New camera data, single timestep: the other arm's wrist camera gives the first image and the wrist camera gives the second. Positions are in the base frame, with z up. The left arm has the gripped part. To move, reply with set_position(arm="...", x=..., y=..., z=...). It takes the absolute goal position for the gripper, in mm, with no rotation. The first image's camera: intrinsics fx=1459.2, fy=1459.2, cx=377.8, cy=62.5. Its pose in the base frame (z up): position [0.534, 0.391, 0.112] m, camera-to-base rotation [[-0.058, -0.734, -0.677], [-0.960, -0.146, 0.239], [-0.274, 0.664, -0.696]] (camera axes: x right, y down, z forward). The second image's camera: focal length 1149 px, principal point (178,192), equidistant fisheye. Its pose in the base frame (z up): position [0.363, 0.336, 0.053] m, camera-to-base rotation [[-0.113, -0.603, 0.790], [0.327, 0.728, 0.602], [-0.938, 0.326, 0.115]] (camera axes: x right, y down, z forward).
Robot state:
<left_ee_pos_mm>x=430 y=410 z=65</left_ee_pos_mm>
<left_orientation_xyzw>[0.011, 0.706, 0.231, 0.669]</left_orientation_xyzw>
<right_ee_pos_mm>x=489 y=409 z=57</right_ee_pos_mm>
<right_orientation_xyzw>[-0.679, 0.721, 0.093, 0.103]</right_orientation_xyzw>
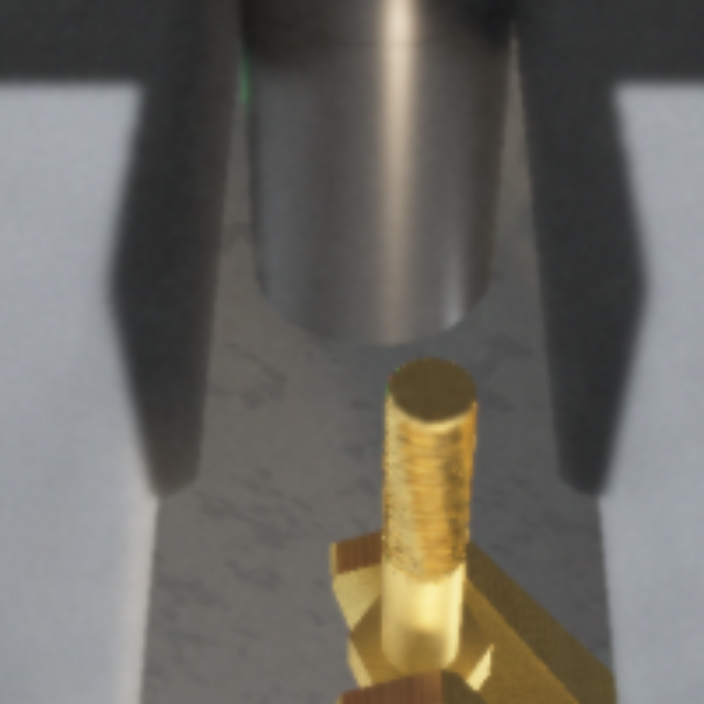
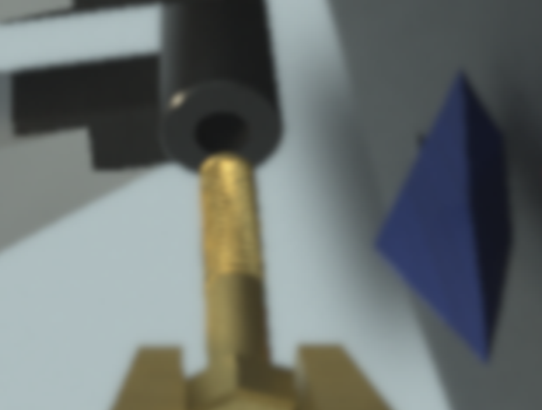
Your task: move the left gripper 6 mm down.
set_position(arm="left", x=430, y=410, z=59)
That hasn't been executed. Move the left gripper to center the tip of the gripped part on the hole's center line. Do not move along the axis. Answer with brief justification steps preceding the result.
Now at x=430 y=410 z=65
Move by x=0 y=4 z=1
x: 430 + 0 = 430
y: 410 + 4 = 414
z: 65 + 1 = 66
So: set_position(arm="left", x=430, y=414, z=66)
